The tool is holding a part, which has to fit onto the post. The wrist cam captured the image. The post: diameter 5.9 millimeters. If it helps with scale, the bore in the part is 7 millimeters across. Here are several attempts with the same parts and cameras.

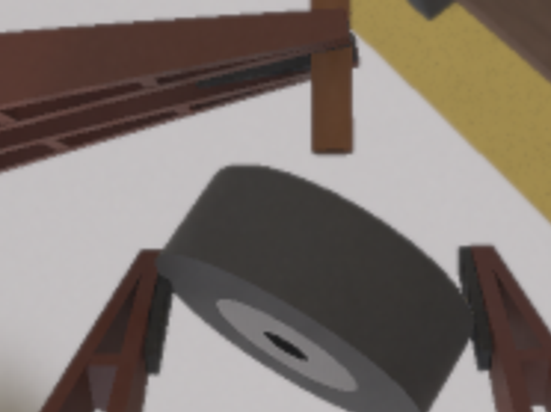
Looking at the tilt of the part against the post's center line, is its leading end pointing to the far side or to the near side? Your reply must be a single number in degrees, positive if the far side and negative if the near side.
16
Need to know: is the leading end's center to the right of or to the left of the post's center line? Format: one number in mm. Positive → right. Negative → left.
1
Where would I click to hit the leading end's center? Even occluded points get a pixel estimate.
(343, 255)
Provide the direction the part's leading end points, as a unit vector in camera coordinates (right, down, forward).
[0.52, -0.78, 0.35]

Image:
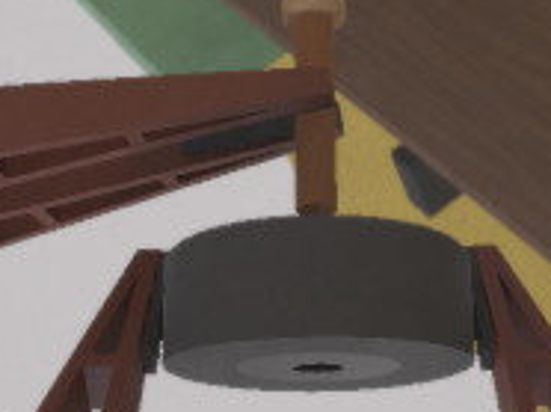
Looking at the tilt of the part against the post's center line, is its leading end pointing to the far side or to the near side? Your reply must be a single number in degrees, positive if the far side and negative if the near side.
0
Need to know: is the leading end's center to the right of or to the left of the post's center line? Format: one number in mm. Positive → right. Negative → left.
0
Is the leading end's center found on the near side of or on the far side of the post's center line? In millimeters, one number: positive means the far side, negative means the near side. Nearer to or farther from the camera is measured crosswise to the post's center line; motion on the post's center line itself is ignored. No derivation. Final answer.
0
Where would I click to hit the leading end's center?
(317, 259)
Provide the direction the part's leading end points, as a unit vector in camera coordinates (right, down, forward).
[-0.01, -0.94, 0.35]

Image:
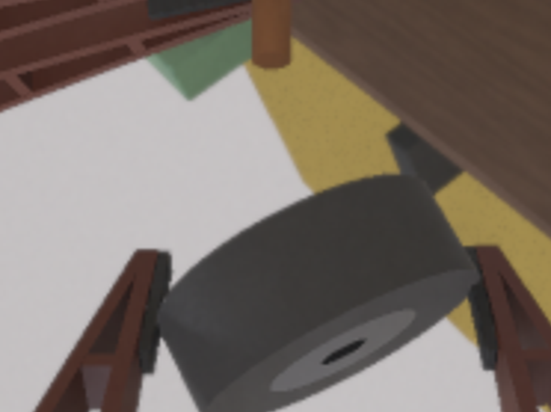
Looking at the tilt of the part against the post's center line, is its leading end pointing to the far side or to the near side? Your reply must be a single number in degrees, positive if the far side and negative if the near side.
3
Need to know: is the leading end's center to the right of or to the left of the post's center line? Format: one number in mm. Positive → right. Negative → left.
3
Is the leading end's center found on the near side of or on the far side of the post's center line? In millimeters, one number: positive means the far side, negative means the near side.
0
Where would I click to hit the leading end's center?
(292, 256)
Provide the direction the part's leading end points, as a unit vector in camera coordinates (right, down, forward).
[-0.46, -0.82, 0.35]

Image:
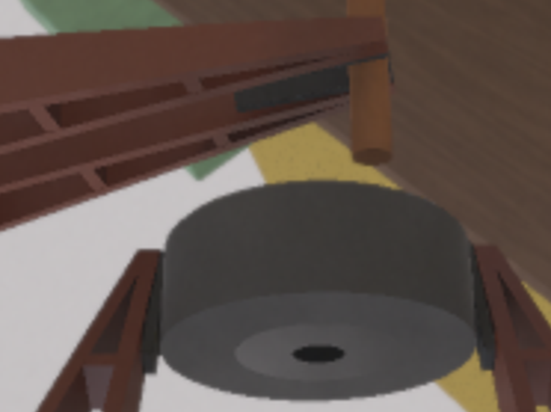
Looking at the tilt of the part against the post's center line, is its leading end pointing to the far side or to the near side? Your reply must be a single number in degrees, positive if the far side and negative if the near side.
5
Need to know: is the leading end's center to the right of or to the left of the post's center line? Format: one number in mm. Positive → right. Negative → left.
-8
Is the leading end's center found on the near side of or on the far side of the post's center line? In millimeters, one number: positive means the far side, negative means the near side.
2
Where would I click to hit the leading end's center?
(316, 250)
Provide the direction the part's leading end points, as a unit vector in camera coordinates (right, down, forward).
[-0.02, -0.87, 0.49]

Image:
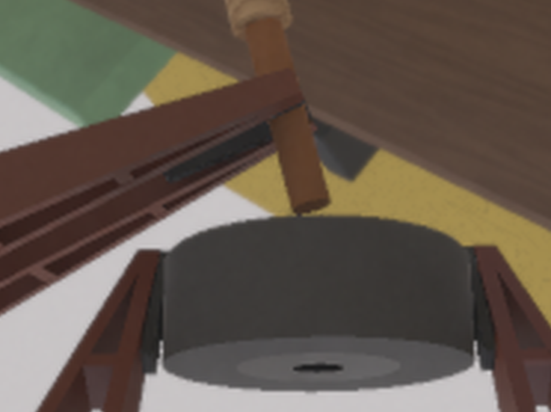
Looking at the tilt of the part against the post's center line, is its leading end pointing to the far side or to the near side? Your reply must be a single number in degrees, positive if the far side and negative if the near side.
2
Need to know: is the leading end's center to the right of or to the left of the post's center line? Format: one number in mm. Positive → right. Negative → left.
-1
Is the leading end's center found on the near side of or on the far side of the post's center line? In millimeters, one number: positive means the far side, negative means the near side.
-4
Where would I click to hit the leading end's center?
(317, 259)
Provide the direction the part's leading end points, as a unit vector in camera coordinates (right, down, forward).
[-0.01, -0.94, 0.35]

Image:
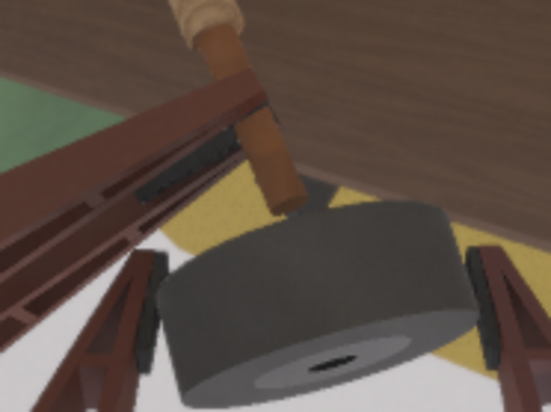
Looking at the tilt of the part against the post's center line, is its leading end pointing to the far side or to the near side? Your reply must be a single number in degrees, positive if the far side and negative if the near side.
-1
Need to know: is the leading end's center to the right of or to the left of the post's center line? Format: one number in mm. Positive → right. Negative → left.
-1
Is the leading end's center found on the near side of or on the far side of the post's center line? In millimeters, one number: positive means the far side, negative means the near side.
0
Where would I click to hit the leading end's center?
(302, 259)
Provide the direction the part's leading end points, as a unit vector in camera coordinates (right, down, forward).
[-0.27, -0.90, 0.34]

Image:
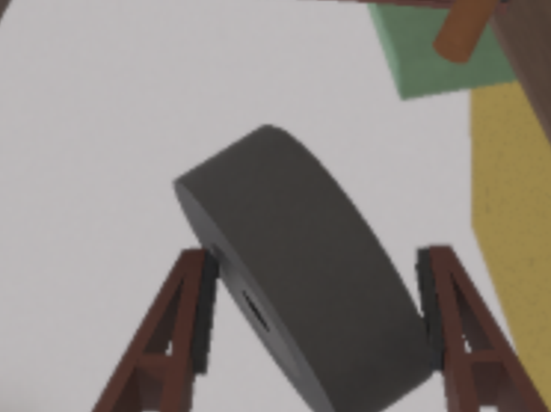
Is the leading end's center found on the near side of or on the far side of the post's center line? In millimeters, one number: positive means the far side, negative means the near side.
2
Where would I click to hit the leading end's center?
(347, 251)
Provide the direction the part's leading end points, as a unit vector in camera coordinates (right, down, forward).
[0.83, -0.52, 0.21]

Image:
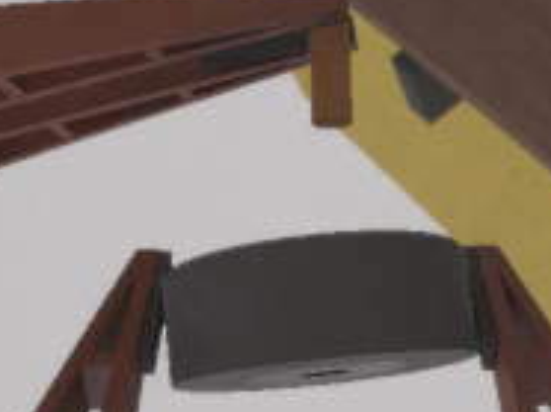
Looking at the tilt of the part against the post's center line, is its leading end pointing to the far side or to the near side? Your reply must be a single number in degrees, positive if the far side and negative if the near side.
0
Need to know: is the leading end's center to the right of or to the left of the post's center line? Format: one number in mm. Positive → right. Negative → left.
-3
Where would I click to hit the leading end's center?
(312, 264)
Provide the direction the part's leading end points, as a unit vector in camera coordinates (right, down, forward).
[-0.11, -0.96, 0.27]
